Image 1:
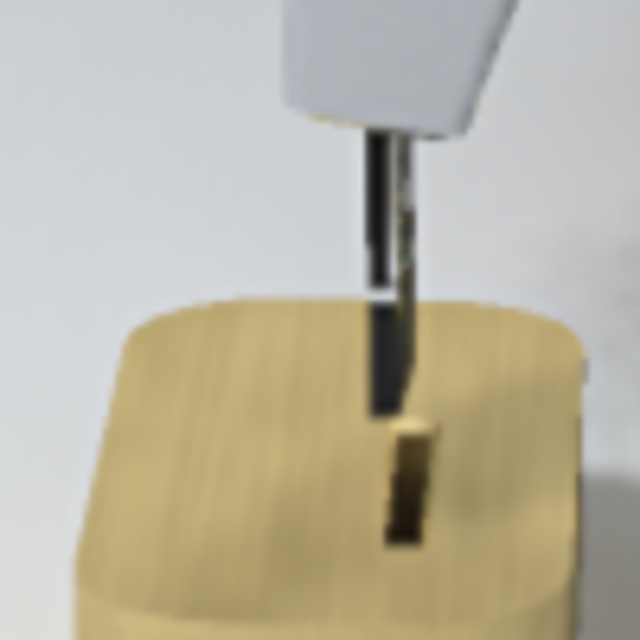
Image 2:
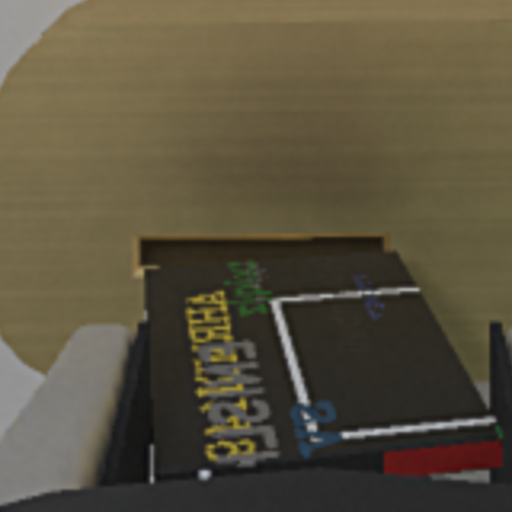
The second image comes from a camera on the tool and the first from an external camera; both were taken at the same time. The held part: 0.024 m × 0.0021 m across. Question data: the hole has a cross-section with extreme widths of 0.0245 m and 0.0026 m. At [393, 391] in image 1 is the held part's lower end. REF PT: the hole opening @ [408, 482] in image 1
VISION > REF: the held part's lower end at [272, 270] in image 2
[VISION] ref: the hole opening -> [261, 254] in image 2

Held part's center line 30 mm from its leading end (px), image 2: [328, 453]
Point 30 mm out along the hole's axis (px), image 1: [410, 71]
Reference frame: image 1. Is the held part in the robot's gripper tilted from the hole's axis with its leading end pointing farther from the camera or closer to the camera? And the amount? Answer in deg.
Closer, 10 deg
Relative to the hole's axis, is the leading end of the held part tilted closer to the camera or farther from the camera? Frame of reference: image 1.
Closer
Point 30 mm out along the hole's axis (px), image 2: [240, 435]
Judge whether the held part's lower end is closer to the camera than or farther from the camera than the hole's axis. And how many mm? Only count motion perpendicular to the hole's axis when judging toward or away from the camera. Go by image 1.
Farther, 1 mm
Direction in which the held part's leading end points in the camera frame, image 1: [0.01, 0.99, 0.13]
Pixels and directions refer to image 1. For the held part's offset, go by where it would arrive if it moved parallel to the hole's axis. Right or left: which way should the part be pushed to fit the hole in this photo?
It should be pushed to the right.
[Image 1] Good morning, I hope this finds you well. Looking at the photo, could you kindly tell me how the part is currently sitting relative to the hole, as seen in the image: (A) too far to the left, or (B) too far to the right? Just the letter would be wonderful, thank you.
A
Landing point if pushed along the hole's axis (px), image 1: [393, 475]
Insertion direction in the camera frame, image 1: [-0.02, 0.95, 0.30]
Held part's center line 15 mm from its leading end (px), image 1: [390, 178]
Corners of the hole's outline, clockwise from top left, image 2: [138, 241], [383, 239], [384, 267], [138, 270]
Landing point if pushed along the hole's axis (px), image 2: [274, 242]
